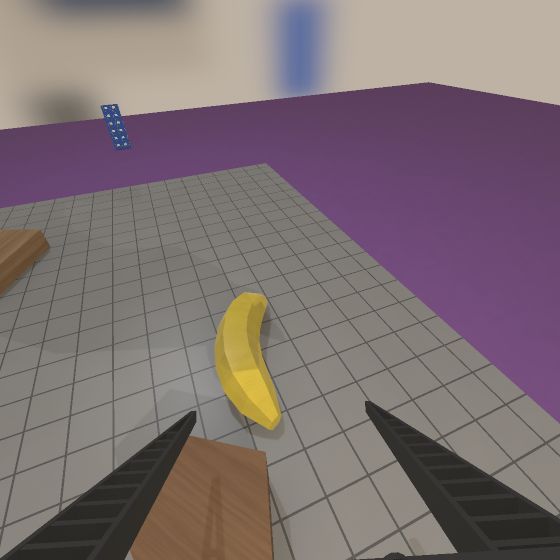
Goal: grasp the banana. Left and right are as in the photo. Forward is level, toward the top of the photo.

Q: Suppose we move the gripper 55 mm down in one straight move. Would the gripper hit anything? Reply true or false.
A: true

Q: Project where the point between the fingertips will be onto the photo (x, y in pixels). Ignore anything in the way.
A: [283, 459]
